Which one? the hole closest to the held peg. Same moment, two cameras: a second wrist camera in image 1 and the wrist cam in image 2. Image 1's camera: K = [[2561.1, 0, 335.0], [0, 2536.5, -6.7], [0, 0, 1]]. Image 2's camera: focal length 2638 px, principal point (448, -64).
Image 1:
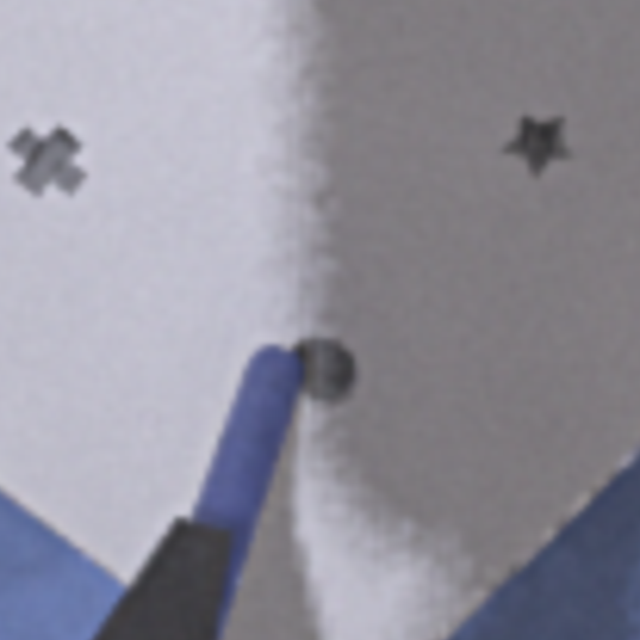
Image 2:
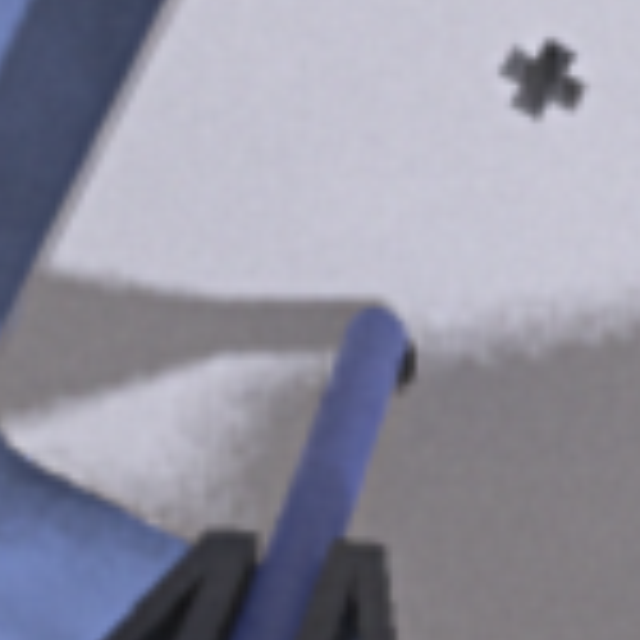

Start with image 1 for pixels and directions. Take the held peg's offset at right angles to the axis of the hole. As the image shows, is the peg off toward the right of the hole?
No
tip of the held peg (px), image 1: (275, 371)
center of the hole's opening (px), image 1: (319, 373)
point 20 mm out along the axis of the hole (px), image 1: (283, 488)
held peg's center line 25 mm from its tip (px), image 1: (224, 519)
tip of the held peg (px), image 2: (377, 334)
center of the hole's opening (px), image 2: (380, 362)
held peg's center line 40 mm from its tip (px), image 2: (286, 598)
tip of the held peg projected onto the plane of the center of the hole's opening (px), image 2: (381, 324)
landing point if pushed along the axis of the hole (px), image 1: (278, 362)
